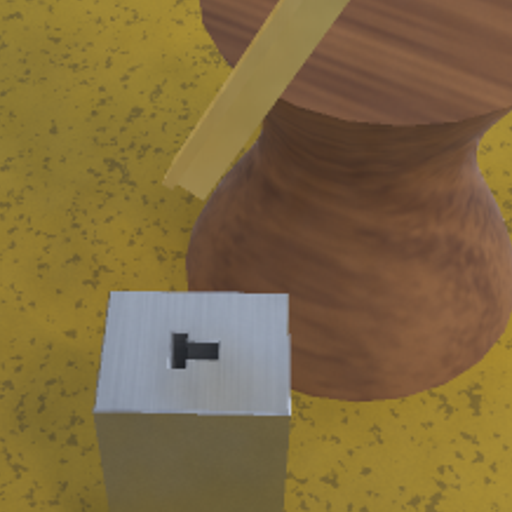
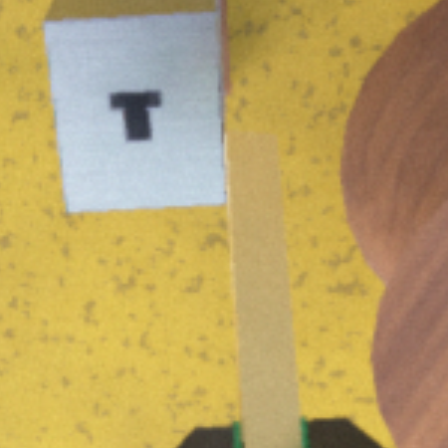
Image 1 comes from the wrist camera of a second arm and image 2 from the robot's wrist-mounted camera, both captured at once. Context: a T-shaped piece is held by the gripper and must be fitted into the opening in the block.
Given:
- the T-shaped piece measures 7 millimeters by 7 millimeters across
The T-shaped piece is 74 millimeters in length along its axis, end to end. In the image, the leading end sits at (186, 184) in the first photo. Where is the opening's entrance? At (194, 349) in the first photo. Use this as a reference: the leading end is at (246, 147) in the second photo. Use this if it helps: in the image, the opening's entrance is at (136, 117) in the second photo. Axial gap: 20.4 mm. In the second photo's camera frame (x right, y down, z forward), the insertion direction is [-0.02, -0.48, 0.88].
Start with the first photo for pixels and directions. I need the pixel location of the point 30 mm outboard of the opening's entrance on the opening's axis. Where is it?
(189, 208)
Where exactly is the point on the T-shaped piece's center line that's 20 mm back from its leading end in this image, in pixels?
(252, 89)
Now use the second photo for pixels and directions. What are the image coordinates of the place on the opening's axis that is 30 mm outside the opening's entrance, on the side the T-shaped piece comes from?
(125, 190)
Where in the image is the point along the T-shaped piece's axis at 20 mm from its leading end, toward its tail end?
(254, 266)
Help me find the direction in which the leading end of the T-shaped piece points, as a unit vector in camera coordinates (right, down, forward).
[-0.05, -0.85, 0.52]
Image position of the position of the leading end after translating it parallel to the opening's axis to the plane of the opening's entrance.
(243, 101)
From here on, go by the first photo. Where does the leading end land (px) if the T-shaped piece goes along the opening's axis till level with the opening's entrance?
(189, 276)
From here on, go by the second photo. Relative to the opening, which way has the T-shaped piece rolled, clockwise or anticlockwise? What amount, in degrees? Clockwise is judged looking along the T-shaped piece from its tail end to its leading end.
13° clockwise
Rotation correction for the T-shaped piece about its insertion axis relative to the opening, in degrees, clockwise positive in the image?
-13
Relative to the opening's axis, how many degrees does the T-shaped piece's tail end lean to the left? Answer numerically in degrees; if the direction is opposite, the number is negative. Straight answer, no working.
-4
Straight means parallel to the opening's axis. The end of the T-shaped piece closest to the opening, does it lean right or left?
It leans left.
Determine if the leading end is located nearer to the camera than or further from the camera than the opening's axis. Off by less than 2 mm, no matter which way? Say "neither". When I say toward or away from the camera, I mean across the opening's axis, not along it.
Nearer
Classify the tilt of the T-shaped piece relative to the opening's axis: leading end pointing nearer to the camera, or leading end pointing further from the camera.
Nearer
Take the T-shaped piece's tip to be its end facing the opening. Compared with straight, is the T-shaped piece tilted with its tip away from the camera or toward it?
It's tilted with its tip toward the camera.
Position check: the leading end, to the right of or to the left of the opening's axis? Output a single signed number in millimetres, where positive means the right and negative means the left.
15.9
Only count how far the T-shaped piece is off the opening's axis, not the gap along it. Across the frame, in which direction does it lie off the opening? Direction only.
right
